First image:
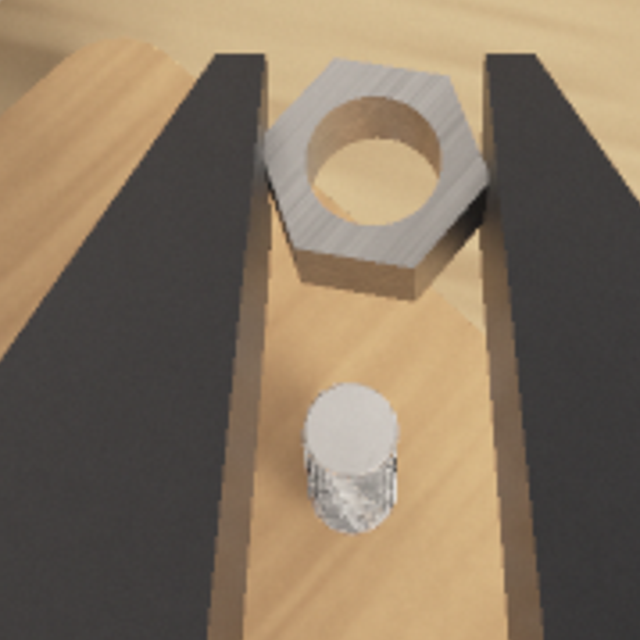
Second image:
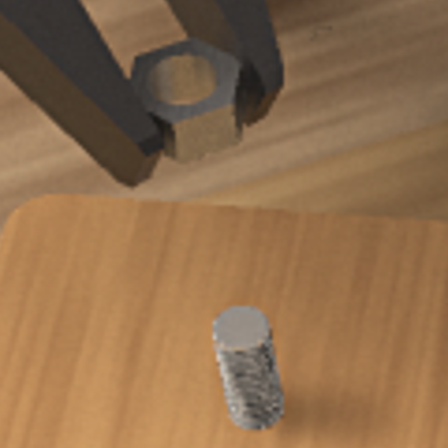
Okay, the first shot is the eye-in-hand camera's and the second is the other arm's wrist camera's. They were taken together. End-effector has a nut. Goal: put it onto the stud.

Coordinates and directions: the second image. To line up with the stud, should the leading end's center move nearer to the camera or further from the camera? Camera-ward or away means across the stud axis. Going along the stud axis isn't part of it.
Further
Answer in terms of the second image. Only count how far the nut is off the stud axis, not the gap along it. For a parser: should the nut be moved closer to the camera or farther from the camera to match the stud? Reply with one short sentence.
It should be moved farther from the camera.
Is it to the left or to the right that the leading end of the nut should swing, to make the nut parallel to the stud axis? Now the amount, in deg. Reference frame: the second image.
1 deg right
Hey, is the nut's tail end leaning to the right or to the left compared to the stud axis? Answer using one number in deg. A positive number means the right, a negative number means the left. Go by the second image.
1
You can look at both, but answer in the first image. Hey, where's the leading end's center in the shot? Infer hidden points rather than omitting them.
[376, 199]
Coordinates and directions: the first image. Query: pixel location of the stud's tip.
[350, 428]
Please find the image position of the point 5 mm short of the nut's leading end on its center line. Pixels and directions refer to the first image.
[373, 160]
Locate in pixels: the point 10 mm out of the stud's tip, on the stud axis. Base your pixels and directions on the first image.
[348, 375]
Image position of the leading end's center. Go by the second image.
[191, 123]
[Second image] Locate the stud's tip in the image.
[240, 326]
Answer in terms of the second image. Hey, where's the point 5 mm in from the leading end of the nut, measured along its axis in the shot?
[183, 80]
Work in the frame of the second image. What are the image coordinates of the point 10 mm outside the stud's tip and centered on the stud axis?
[227, 259]
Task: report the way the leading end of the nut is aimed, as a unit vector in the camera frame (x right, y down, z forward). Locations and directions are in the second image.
[0.01, 0.55, 0.83]
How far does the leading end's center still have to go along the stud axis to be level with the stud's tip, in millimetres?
30.9 mm
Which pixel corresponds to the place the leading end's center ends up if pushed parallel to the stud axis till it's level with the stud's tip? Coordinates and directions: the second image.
[236, 344]
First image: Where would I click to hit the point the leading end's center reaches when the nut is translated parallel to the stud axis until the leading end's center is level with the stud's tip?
[376, 400]
